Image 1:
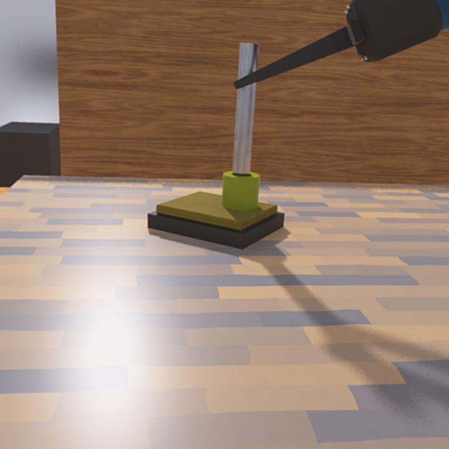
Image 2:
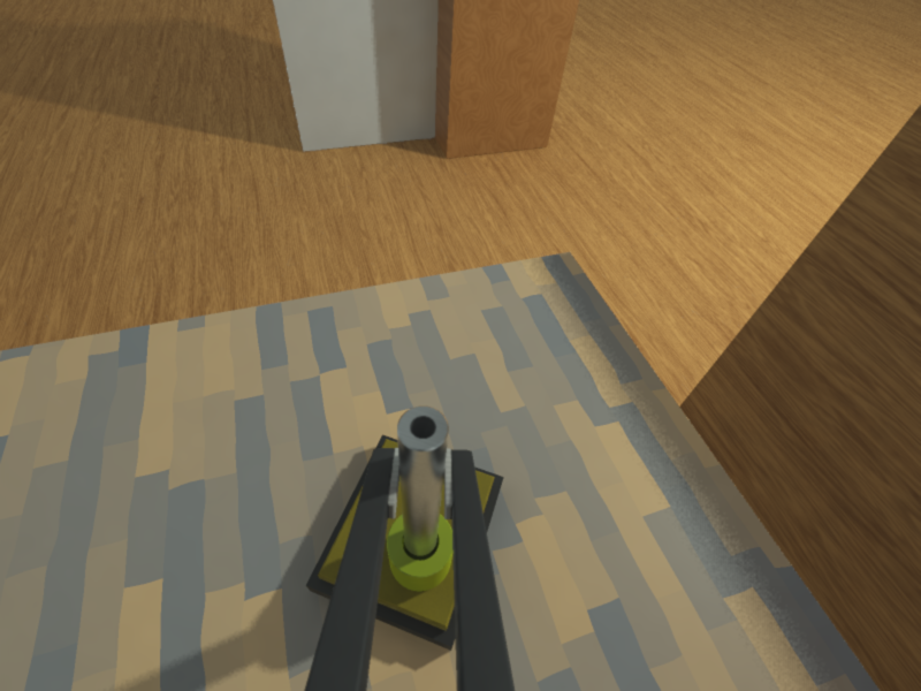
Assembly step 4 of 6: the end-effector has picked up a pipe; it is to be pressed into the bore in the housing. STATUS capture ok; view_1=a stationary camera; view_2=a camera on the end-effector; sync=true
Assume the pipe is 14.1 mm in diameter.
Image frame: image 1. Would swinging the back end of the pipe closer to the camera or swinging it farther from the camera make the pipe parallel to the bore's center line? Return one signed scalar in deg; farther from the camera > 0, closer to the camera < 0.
0

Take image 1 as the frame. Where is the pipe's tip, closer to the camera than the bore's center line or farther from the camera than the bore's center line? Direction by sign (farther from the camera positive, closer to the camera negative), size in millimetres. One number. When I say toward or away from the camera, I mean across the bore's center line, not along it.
0
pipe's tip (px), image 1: (241, 171)
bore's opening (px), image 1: (241, 174)
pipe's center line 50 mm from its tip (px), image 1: (245, 107)
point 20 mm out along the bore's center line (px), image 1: (243, 149)
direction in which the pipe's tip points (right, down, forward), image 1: [-0.06, 0.96, 0.28]
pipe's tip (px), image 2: (420, 538)
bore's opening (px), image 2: (420, 540)
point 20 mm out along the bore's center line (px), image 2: (420, 525)
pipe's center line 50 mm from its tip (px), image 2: (421, 493)
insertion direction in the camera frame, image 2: [-0.05, 0.62, 0.78]
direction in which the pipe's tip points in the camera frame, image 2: [-0.06, 0.62, 0.78]
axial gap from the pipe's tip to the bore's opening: 2 mm
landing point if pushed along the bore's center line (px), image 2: (420, 539)
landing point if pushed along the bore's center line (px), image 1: (241, 174)
